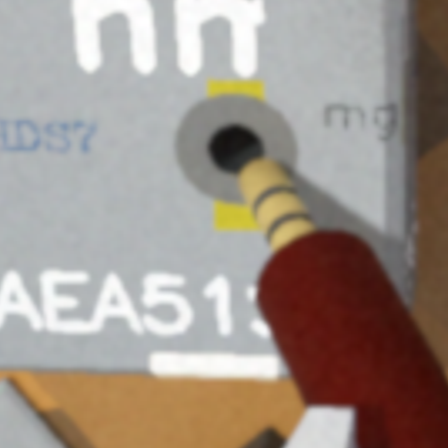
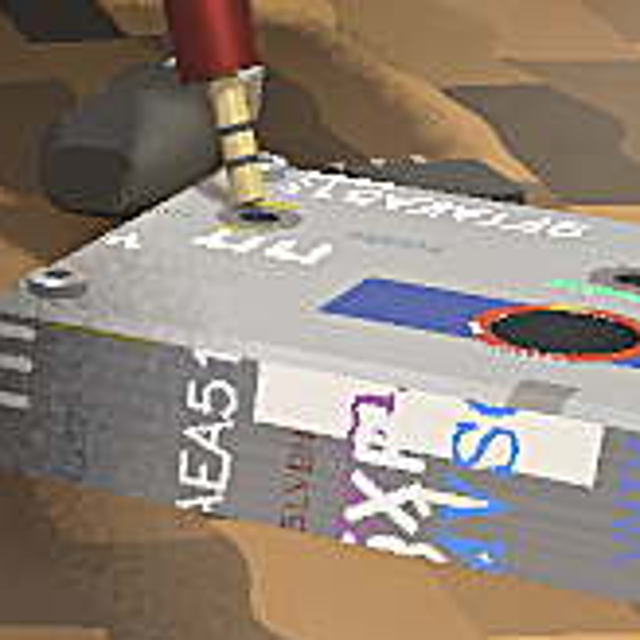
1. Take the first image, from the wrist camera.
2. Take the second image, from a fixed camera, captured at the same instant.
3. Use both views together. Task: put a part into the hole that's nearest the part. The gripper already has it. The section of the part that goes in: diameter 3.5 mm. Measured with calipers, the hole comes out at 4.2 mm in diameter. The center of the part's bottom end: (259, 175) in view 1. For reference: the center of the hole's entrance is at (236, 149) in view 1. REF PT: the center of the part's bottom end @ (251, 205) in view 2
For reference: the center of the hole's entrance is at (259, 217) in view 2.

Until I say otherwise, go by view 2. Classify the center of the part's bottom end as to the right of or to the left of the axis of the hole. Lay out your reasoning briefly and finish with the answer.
Tip at (251, 205), hole at (259, 217)
Gap along the axis ≈ 0.7 mm
Pushed straight in, it lands at (250, 211)
Its miss has a component of 9.4 px to the left
Scale that way ≈ 9.66 px/mm
Offset = 9.4 / 9.66 = 1.0 mm
Answer: Left
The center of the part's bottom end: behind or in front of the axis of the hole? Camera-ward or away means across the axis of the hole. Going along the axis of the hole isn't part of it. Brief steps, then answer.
View 2: tip at (251, 205), hole at (259, 217)
View 1: tip at (259, 175), hole at (236, 149)
Let g be the gap along the axis, d the offset away from view 2's camera, and s the offset to the right in view 2
s ≈ -1.0 mm
In view 2 it looks 1.3 mm out along the axis: 0.96 g + 0.28 d = 1.3
In view 1 it looks 2.2 mm across the axis (right is positive): 0.65 d - 0.76 s = 2.2
Solving: g = 0.7 mm, d = 2.2 mm
Answer: Behind
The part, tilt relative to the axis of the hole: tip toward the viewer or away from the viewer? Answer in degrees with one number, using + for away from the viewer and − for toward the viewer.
-16
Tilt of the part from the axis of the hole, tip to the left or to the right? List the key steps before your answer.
Tip at (251, 205)
20 mm back along its center line: (210, 19)
If it were straight, that would be at (273, 16)
The difference has a component of 62.9 px to the left
At about 9.8 px/mm, that's 62.9 / 9.8 = 6.4 mm
Its back end leans asin(6.4 / 20) = 19° that way, so its tip points to the right
Answer: Right
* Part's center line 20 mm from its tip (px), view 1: (345, 334)
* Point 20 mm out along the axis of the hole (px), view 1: (192, 283)
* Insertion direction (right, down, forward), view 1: [0.00, -0.49, 0.87]
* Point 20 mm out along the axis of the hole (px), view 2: (281, 28)
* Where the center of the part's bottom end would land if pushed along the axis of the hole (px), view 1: (261, 171)
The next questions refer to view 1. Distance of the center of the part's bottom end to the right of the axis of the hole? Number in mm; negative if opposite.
2.2
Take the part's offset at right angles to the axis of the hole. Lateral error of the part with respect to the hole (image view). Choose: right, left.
Right
